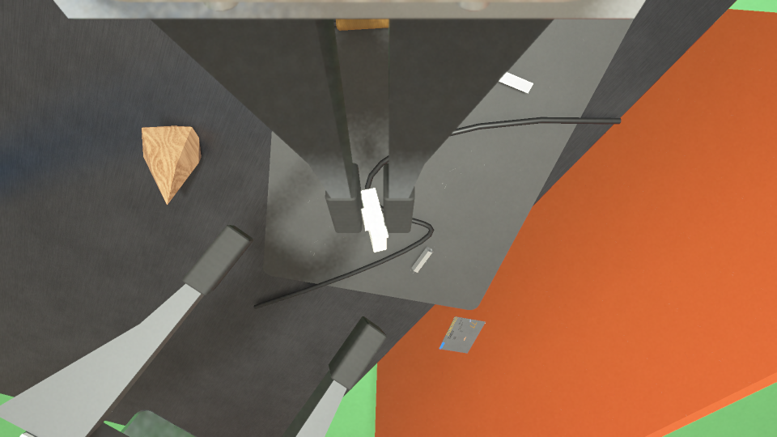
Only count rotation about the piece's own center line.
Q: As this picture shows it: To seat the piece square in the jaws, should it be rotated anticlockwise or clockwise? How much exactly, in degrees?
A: Clockwise, 14°

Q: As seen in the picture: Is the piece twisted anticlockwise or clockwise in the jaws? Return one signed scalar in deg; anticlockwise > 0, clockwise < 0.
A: +14

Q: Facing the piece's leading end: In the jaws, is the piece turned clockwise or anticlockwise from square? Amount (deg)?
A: Clockwise, 14°

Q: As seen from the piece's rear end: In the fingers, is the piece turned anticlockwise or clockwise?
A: Anticlockwise
